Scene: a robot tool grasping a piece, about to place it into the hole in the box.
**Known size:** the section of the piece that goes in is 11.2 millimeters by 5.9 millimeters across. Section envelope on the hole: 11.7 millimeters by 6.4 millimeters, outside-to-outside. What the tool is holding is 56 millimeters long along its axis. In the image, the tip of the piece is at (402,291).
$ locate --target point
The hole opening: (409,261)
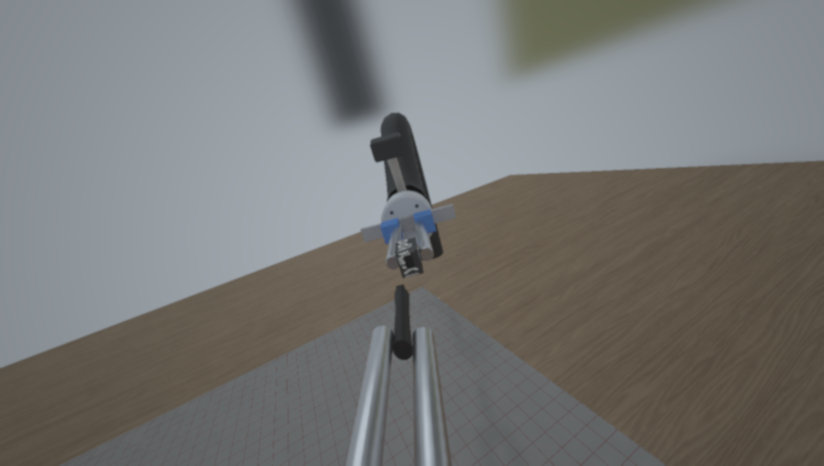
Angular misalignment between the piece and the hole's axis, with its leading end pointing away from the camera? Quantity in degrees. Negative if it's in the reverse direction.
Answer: -3.8
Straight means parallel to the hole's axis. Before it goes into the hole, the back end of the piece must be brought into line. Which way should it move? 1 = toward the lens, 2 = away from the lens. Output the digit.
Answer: 1
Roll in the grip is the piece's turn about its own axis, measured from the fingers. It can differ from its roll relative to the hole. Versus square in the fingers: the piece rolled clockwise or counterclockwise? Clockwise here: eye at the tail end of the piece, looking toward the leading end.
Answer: Counterclockwise
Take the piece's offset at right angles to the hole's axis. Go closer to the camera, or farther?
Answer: Closer.
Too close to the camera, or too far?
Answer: Too far.
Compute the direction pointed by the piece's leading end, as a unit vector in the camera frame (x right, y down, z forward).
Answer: [-0.03, -0.36, 0.93]
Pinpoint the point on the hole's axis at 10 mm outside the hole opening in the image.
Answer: (409,266)
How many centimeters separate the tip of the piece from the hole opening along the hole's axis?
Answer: 2.90 cm
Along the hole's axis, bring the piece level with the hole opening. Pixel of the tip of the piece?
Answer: (402,273)
